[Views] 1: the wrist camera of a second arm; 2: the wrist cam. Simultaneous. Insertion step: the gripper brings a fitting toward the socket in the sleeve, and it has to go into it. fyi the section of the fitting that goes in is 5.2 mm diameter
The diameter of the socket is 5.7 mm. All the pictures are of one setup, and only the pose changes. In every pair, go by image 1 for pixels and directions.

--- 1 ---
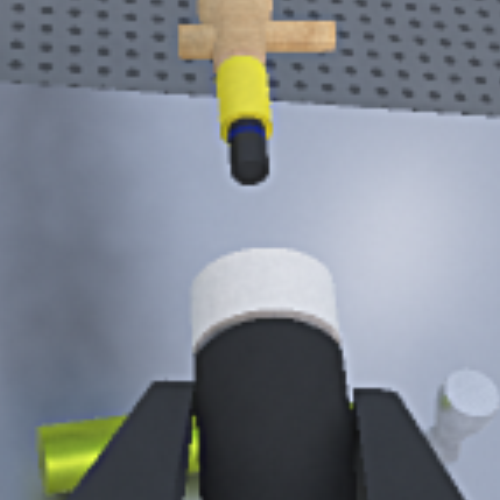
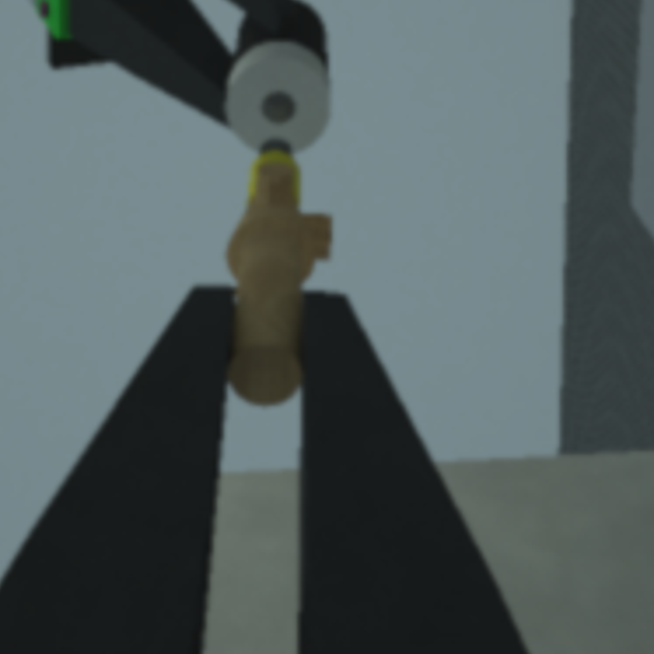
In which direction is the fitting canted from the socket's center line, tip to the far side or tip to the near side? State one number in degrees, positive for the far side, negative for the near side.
0
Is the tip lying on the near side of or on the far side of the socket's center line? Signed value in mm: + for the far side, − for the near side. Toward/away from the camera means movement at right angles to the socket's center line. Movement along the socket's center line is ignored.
0
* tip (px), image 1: [250, 172]
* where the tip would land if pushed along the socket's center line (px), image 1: [261, 292]

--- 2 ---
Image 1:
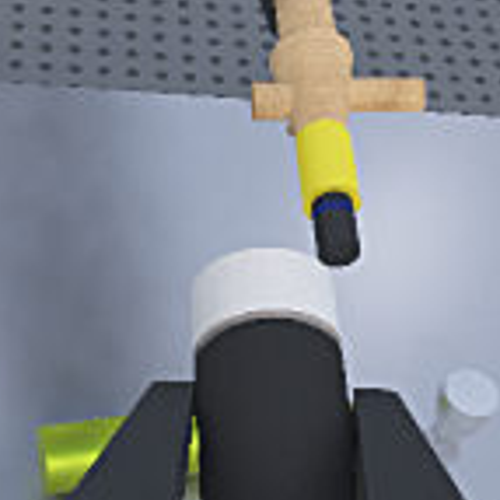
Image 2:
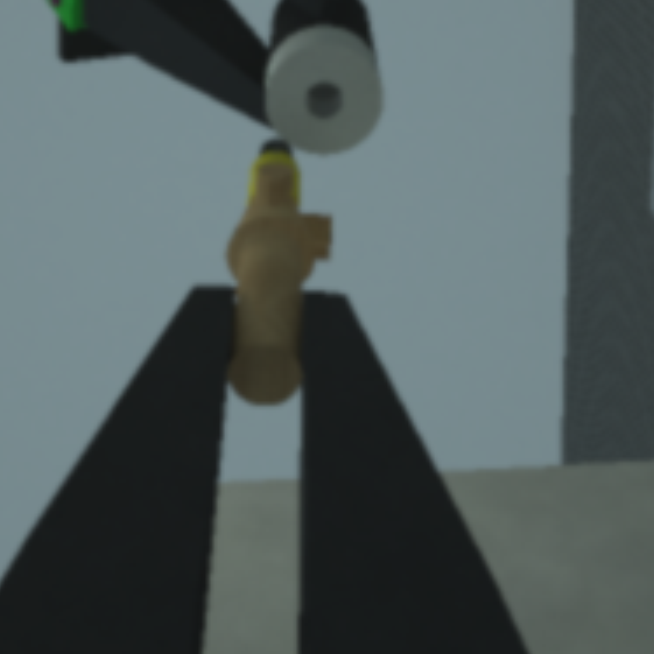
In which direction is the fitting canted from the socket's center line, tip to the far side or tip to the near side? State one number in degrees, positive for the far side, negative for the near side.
0
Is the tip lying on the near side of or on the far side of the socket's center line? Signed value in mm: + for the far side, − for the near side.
-5
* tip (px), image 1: [339, 254]
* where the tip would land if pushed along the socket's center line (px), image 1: [339, 257]
